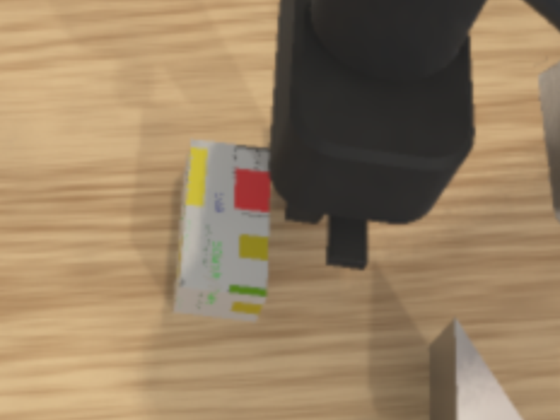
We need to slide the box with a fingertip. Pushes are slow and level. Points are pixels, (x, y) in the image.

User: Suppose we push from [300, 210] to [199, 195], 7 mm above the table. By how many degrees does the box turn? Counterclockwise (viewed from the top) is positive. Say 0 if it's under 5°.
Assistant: 43

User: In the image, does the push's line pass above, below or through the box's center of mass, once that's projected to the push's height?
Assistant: Above it

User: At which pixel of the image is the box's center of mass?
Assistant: [222, 229]

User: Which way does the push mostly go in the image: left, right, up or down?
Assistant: left
